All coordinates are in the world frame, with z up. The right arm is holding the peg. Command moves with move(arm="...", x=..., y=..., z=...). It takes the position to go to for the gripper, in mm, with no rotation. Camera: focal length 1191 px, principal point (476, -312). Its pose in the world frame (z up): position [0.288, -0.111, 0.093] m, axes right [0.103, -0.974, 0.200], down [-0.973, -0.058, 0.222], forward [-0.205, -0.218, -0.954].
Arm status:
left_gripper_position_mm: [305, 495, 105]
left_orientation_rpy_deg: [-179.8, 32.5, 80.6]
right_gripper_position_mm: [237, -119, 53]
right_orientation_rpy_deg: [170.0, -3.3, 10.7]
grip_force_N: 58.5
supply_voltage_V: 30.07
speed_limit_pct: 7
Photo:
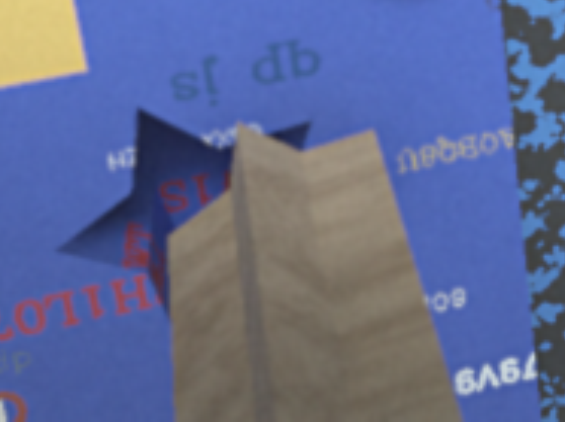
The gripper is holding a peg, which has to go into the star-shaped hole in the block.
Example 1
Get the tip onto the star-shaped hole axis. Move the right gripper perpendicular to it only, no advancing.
move(arm="right", x=236, y=-114, z=53)

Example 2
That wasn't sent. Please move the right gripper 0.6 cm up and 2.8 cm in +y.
move(arm="right", x=237, y=-91, z=59)
